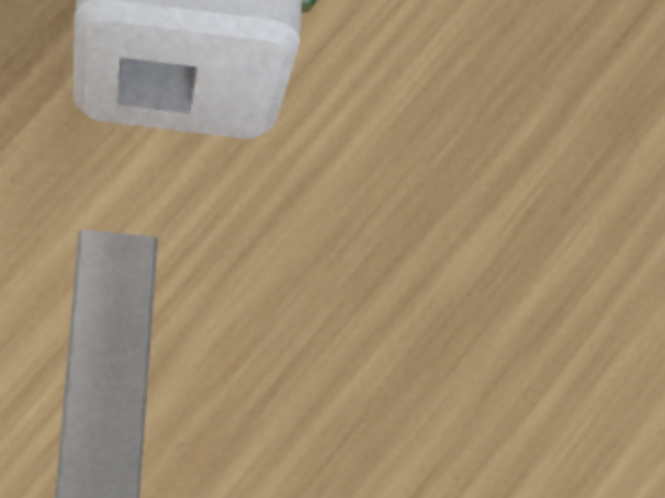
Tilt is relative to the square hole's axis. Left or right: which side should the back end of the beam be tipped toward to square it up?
Left
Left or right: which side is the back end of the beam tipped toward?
Right
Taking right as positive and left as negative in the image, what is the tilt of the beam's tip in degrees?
-2°
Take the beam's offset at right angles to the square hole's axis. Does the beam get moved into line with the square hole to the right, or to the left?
right
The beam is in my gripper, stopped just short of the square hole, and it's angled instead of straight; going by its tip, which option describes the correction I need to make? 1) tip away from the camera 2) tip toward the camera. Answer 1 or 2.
1
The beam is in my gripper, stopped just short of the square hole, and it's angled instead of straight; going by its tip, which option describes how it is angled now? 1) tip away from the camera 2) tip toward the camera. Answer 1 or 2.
2
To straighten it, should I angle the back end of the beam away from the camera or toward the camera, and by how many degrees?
Toward the camera, 3 degrees
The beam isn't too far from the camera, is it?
No, it isn't.
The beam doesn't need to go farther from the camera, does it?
Yes, it does.
